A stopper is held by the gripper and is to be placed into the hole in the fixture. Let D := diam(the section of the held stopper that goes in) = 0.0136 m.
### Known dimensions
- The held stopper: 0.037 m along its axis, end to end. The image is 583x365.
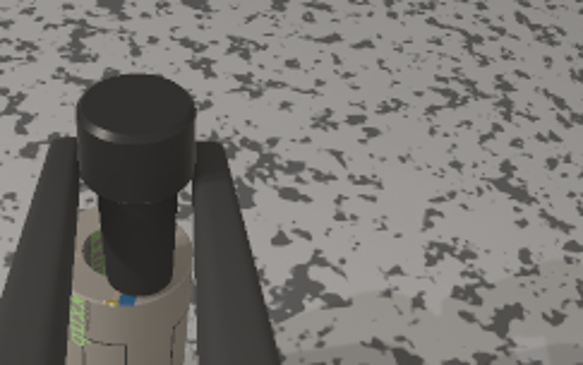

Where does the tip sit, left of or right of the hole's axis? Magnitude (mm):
Right, 3.6 mm
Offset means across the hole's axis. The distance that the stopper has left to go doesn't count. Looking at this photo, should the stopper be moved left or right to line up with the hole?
It should be moved left.
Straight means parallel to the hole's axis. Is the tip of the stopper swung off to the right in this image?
Yes.
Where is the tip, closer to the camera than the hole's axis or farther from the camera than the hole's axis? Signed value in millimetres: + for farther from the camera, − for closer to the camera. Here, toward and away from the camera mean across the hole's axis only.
-6.0
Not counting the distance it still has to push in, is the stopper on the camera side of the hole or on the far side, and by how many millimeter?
On the camera side, 6.0 mm.
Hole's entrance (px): (120, 250)
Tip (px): (139, 272)
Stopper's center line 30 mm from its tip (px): (136, 139)
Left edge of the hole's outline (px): (82, 249)
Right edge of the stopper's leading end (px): (172, 272)
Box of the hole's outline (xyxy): [82, 225, 158, 278]
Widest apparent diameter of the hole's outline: 76 px
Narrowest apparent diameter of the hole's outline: 53 px
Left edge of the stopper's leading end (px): (106, 272)
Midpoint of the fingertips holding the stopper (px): (137, 149)
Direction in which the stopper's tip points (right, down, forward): [0.01, 0.78, 0.62]
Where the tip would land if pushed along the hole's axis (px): (139, 274)
